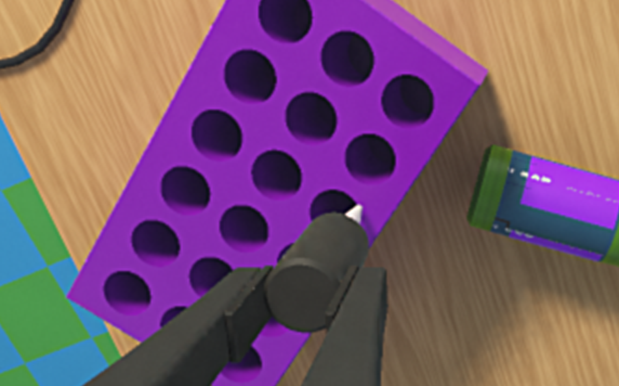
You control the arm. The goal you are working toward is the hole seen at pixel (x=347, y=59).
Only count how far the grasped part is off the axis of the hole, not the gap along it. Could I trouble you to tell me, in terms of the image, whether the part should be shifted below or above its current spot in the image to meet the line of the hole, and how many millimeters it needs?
Above, 40 mm

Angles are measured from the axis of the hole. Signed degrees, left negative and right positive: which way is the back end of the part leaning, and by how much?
+2°

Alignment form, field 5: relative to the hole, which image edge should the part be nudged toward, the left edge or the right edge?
Left edge
